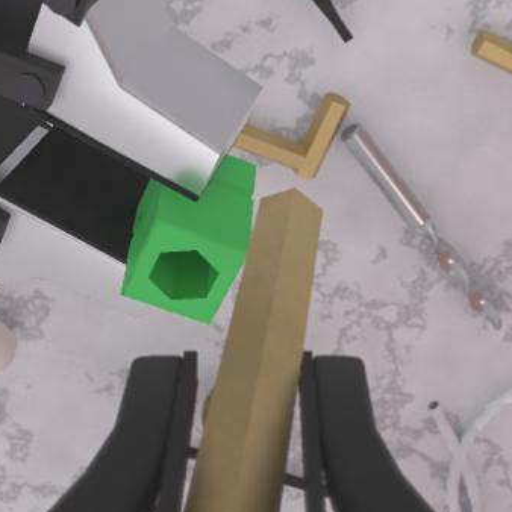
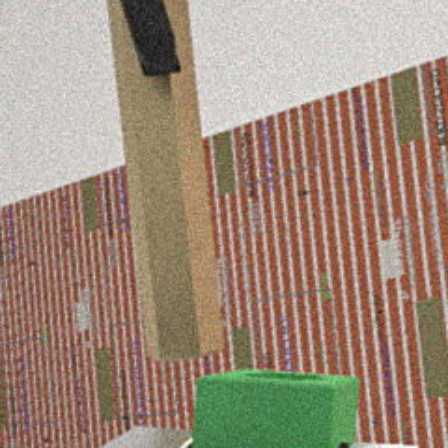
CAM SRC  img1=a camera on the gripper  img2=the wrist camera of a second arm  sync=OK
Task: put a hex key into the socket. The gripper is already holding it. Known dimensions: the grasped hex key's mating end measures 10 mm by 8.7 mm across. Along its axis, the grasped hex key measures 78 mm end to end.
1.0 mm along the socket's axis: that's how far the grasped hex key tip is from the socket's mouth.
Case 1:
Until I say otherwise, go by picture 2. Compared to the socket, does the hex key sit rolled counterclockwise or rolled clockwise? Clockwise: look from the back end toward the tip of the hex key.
counterclockwise
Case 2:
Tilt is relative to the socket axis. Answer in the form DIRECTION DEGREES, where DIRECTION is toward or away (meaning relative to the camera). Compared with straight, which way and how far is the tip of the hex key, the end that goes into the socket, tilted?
away 4.3
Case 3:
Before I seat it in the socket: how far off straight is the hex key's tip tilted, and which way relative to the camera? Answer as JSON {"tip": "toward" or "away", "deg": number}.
{"tip": "away", "deg": 4.3}
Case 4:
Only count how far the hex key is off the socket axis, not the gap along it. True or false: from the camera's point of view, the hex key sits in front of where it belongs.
False
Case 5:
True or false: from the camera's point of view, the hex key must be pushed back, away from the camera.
False
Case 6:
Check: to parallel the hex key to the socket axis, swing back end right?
yes
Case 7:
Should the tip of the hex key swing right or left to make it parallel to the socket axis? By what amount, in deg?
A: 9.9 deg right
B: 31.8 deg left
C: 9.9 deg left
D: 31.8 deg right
C
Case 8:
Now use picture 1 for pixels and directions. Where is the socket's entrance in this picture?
(183, 275)
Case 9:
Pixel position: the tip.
(289, 217)
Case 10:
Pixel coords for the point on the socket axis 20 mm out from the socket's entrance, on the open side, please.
(169, 372)
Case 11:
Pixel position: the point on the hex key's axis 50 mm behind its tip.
(246, 440)
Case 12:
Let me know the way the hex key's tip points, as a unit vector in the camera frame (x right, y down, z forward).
[0.10, -0.49, 0.86]
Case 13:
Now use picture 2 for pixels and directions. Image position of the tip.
(186, 355)
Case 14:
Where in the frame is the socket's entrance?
(285, 376)
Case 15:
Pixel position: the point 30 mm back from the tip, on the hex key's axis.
(162, 135)
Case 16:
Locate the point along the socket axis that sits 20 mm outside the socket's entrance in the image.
(297, 214)
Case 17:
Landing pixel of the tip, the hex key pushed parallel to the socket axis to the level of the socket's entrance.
(186, 363)
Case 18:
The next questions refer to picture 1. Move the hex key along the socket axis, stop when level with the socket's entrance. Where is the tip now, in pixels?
(289, 213)
